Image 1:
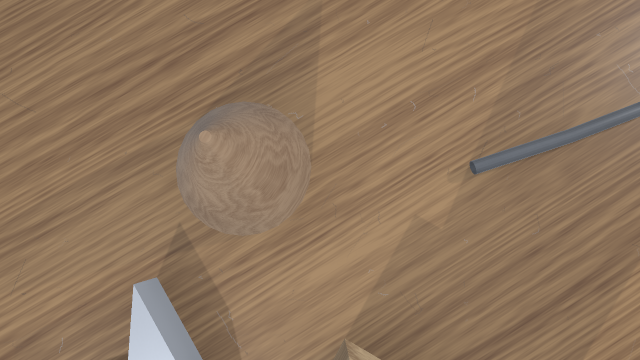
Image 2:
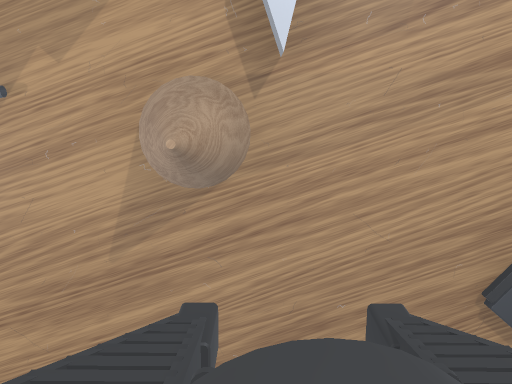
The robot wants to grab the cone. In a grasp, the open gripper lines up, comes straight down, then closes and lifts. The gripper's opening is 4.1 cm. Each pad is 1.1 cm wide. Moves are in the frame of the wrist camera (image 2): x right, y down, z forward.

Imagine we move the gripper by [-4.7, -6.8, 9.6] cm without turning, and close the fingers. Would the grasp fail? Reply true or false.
false

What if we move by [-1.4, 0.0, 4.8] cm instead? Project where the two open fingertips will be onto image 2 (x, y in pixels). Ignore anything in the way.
[193, 287] and [297, 287]

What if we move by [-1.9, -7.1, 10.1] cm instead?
[198, 127] and [277, 127]

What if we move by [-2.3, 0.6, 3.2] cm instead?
[162, 312] and [277, 313]

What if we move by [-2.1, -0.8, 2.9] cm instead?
[165, 275] and [283, 275]

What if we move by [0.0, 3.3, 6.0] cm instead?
[231, 359] and [328, 360]

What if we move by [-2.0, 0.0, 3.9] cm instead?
[174, 292] and [284, 292]

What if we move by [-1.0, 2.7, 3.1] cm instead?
[197, 373] and [314, 374]
